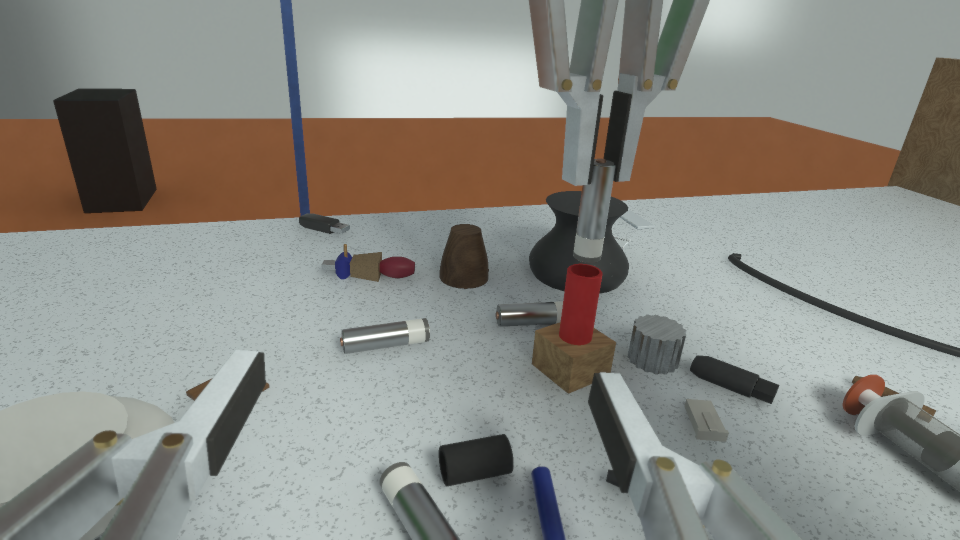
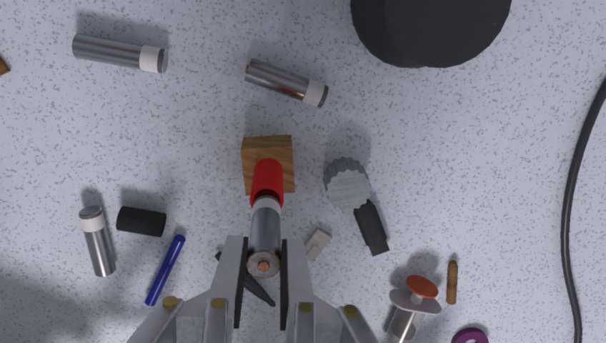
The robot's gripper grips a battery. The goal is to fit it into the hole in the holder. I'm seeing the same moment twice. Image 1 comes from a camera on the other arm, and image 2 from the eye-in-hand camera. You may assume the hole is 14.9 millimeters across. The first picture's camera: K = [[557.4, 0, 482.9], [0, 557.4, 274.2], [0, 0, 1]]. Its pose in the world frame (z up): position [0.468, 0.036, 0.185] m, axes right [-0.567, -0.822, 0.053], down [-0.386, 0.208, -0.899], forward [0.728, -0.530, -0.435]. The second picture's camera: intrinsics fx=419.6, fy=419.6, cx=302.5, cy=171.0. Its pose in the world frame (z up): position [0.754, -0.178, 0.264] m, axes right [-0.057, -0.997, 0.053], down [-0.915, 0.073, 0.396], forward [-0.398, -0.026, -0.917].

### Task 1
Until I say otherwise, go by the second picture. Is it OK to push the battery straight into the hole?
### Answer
Yes. It's lined up and straight, so push it straight in.
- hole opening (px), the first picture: (584,270)
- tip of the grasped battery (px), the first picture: (586,257)
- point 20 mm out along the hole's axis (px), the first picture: (590,235)
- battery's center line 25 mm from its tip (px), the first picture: (593,211)
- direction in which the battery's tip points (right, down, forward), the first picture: [-0.05, 0.90, 0.43]
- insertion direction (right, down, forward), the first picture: [-0.05, 0.90, 0.44]
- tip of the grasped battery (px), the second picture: (266,207)
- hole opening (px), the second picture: (266,201)
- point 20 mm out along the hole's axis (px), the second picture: (265,220)
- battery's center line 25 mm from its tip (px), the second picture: (265,232)
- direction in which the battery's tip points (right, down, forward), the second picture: [-0.05, -0.39, 0.92]
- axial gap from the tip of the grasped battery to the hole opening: 7.4 mm
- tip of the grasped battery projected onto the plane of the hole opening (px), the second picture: (267,200)
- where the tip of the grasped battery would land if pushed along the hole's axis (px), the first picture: (584,270)
